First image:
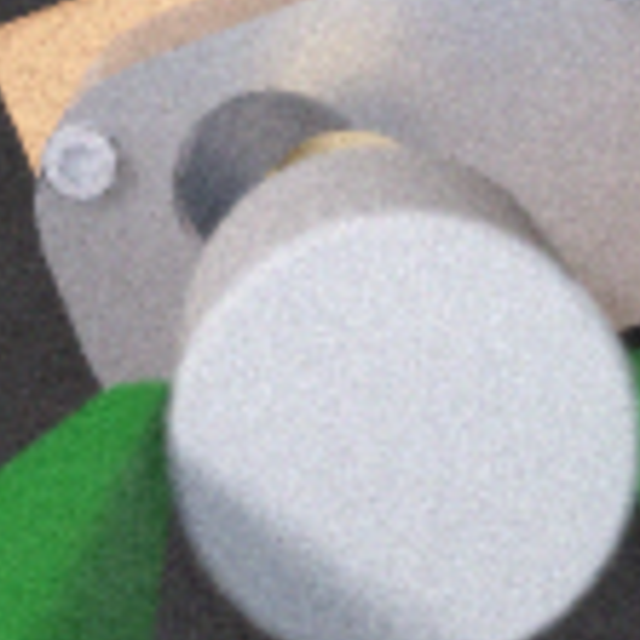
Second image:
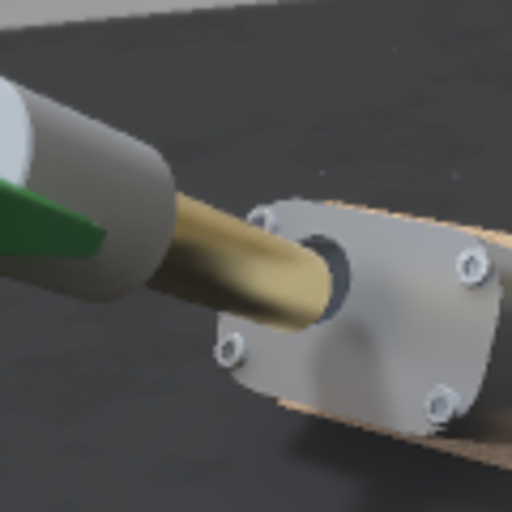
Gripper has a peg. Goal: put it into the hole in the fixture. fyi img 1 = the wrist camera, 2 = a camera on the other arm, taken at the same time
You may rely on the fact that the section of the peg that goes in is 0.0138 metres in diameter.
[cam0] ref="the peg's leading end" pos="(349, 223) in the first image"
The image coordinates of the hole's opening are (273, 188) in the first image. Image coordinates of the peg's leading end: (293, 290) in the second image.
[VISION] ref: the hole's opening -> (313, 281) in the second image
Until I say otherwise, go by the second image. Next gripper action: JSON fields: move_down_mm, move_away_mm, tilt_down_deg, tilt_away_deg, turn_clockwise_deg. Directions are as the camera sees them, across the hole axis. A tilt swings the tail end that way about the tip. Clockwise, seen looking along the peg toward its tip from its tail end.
{"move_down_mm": -2.1, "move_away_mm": 5.4, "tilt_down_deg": 4, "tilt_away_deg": 4, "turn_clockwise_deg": 0}
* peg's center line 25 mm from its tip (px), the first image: (364, 284)
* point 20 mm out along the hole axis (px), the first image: (266, 252)
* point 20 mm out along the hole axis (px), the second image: (231, 259)
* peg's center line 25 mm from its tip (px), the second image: (193, 252)
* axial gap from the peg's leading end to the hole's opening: 10.6 mm
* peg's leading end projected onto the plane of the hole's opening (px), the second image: (334, 300)
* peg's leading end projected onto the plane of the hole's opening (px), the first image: (349, 191)
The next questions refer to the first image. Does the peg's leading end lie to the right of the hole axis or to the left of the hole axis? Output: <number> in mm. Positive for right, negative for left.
5.8
